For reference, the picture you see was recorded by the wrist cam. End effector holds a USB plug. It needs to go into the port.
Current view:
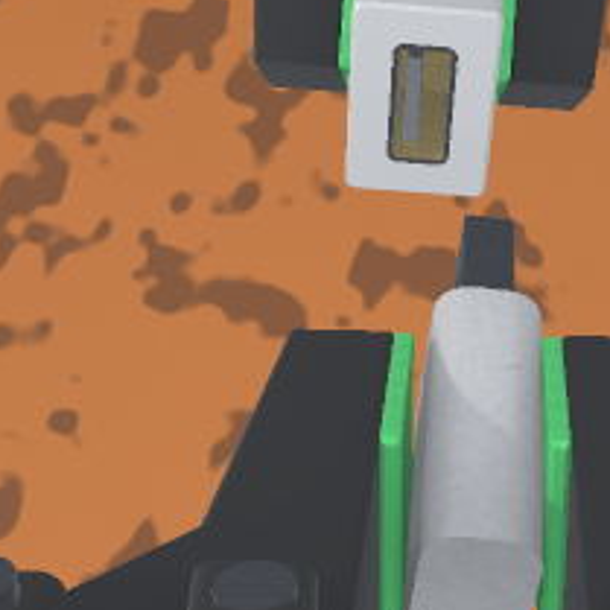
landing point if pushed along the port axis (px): (482, 182)
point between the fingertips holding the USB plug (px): (475, 439)
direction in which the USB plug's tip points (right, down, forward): [0.01, -0.59, 0.80]
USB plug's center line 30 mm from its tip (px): (472, 526)
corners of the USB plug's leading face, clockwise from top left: (465, 212), (515, 218), (495, 317), (447, 311)
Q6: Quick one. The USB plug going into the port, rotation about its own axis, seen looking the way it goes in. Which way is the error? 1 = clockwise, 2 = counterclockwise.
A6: 1
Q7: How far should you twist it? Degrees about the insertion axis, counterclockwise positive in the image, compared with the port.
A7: +3
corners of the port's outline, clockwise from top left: (398, 48), (452, 52), (442, 160), (392, 156)
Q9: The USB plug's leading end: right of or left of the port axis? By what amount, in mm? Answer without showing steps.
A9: right, 6.3 mm
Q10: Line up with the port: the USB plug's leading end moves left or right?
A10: left
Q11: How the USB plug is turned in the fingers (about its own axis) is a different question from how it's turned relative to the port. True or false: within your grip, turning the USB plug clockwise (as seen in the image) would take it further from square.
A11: True
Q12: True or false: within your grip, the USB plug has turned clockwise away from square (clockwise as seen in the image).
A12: True
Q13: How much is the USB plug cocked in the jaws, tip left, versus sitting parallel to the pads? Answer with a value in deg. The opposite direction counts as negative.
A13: 0
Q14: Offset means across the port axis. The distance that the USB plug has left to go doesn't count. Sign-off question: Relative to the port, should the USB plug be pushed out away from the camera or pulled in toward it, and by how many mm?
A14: In toward the camera, 8.7 mm
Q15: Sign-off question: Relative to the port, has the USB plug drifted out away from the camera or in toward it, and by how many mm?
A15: Out away from the camera, 8.7 mm
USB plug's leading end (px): (480, 266)
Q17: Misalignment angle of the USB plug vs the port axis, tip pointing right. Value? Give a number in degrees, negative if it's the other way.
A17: 0
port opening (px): (421, 105)
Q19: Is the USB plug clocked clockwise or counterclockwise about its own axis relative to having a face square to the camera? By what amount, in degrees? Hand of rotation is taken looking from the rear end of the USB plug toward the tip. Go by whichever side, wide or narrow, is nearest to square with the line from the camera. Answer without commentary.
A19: clockwise, 7°
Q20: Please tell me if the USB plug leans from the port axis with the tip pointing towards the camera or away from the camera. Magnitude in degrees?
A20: 0°
